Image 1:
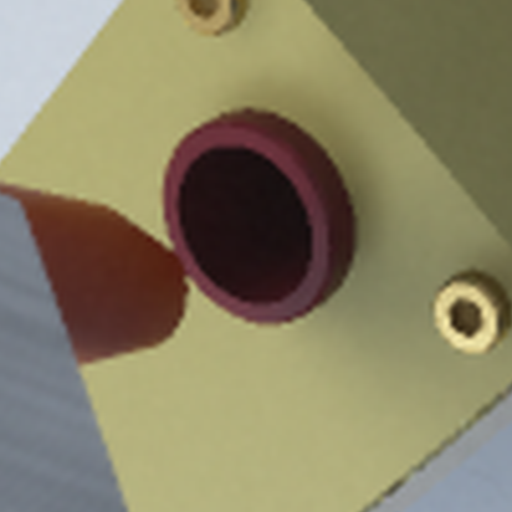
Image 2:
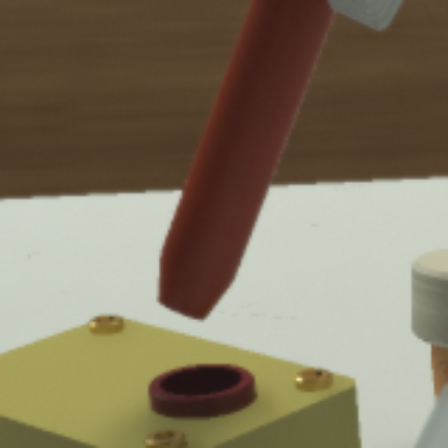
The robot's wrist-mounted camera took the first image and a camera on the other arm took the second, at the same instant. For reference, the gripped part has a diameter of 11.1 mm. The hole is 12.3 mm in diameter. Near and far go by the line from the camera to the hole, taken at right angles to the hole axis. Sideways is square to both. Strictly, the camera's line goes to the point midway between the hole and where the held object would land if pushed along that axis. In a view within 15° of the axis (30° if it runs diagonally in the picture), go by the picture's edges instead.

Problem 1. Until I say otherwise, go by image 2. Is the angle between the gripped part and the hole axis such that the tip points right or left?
Left

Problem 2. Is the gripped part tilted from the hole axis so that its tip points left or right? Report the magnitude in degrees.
Left, 27°

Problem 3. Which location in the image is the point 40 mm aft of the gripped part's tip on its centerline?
(281, 39)

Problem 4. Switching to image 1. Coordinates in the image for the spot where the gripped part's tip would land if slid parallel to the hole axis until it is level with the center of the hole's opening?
(238, 244)

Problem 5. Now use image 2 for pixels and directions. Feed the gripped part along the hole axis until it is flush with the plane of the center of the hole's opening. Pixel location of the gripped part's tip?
(190, 380)

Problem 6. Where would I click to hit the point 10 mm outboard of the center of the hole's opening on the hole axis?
(192, 314)

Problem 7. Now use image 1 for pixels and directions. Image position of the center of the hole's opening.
(243, 225)

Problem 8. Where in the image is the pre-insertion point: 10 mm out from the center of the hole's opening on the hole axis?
(160, 273)

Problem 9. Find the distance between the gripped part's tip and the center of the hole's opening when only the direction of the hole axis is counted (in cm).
1.07 cm

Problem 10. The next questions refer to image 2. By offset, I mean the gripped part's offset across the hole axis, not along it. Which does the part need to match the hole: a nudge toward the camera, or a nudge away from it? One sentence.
It needs a nudge toward the camera.

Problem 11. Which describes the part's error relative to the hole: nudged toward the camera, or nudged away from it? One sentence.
It's nudged away from the camera.

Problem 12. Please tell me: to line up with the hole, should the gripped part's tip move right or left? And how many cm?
Right, 0.15 cm

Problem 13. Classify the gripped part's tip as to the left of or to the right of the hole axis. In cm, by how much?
Left, 0.15 cm

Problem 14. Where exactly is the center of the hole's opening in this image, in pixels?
(201, 380)

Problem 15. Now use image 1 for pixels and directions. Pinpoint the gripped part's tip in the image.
(149, 296)

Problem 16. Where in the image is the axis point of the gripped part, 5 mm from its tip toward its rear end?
(100, 287)

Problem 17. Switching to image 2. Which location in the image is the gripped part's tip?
(181, 309)

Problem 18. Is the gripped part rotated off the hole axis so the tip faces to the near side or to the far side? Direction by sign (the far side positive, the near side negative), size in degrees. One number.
-5

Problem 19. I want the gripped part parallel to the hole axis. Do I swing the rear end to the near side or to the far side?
Near side
